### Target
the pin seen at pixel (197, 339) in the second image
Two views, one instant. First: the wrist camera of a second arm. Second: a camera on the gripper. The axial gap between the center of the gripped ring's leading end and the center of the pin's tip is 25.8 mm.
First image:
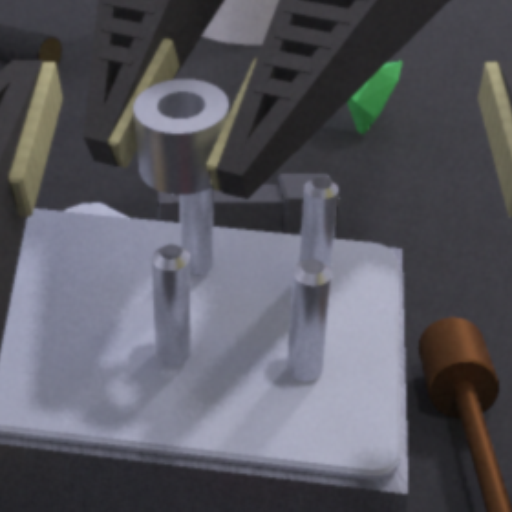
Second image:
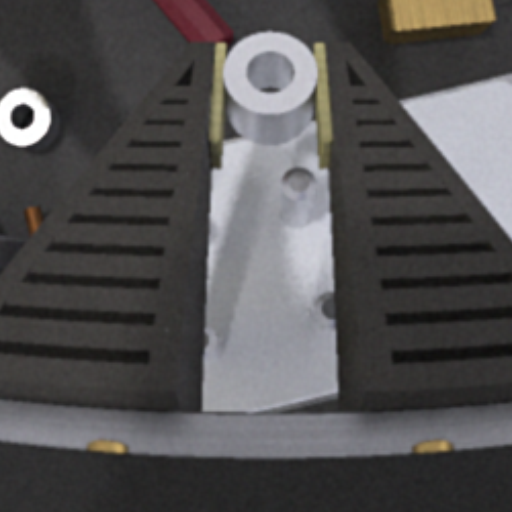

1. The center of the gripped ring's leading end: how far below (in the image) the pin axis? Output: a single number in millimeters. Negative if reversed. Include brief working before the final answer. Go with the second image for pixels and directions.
Leading end at (270, 106), pin at (197, 339)
Gap along the axis ≈ 25.8 mm
Pushed straight on, it lands at (270, 152)
Its miss has a component of 189.0 px toward the top of the picture
Scale that way ≈ 4.76 px/mm
Offset = 189.0 / 4.76 = 39.7 mm
=> -39.7
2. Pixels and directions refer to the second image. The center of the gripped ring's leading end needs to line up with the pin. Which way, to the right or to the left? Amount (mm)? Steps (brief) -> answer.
Leading end at (270, 106), pin at (197, 339)
Gap along the axis ≈ 25.8 mm
Pushed straight on, it lands at (270, 152)
Its miss has a component of 70.1 px to the right
Scale that way ≈ 4.9 px/mm
Offset = 70.1 / 4.9 = 14.3 mm
=> Left, 14.3 mm
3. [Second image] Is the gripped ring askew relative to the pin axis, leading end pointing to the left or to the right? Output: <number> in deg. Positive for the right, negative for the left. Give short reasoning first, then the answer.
Leading end at (270, 106)
10 mm back along its center line: (270, 80)
If it were straight, that would be at (270, 84)
The difference has a component of 0.1 px to the right
At about 5.95 px/mm, that's 0.1 / 5.95 = 0.0 mm
Its rear end leans asin(0.0 / 10) = 0° that way
=> 0
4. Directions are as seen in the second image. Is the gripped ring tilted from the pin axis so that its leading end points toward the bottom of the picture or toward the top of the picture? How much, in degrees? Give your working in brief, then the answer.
Leading end at (270, 106)
10 mm back along its center line: (270, 80)
If it were straight, that would be at (270, 84)
The difference has a component of 4.2 px toward the top of the picture
At about 5.43 px/mm, that's 4.2 / 5.43 = 0.8 mm
Its rear end leans asin(0.8 / 10) = 5° that way, so its leading end points toward the bottom of the picture
=> Down, 5°
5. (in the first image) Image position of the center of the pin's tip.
(321, 183)
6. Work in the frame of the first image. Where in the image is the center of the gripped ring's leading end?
(184, 166)
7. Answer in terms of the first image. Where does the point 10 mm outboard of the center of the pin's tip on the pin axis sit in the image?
(324, 144)
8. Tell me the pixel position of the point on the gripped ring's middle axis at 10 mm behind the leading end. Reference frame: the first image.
(182, 119)
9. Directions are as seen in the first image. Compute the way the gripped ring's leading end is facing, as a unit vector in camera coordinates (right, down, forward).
[-0.01, 0.84, 0.55]
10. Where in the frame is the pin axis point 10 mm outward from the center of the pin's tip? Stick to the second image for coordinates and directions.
(192, 336)
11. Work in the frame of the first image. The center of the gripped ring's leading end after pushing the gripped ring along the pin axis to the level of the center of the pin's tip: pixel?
(185, 281)
